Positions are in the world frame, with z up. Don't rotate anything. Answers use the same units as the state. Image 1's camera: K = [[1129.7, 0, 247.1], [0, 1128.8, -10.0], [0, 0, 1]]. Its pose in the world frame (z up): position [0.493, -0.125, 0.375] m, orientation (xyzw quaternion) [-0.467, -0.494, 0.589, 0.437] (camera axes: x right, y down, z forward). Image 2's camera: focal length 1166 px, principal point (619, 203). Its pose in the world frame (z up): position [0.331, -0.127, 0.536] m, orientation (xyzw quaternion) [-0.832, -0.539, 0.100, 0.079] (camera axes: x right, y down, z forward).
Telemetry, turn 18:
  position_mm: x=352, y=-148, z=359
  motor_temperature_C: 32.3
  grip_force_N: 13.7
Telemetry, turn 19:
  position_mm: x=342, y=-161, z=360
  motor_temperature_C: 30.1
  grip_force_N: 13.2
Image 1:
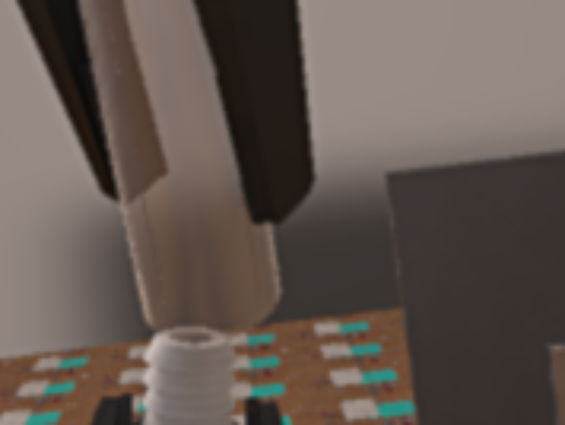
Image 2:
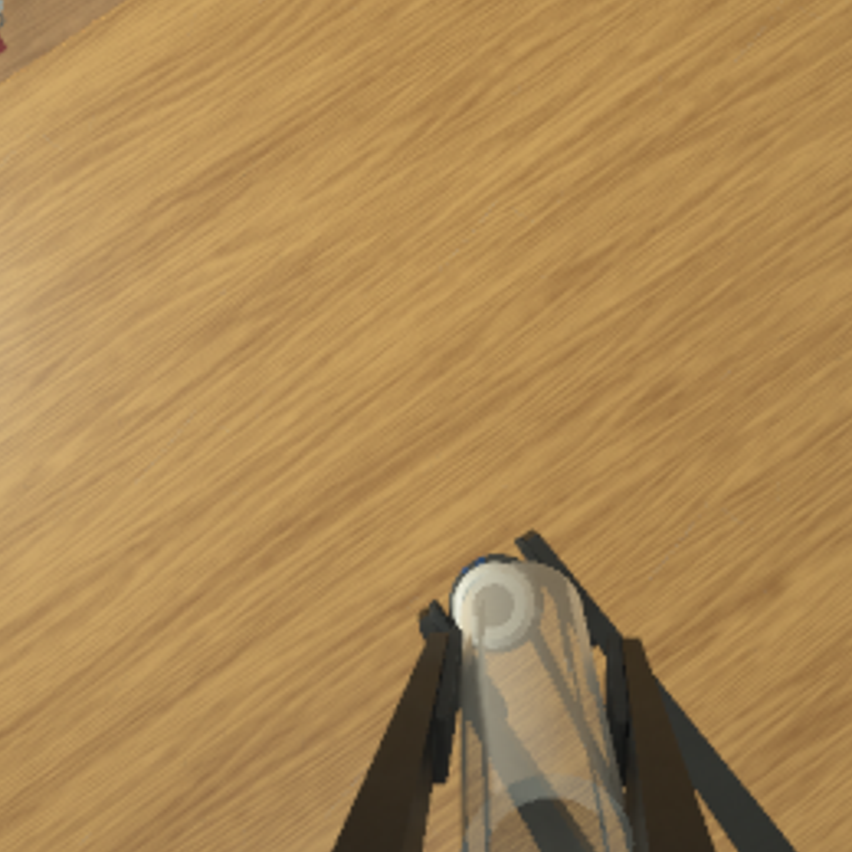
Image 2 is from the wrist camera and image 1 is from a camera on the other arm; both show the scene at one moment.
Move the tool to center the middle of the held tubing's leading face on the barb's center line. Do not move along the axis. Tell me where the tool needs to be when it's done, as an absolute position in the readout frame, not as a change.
x=338, y=-164, z=361
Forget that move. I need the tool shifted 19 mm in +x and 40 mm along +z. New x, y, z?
x=361, y=-161, z=400
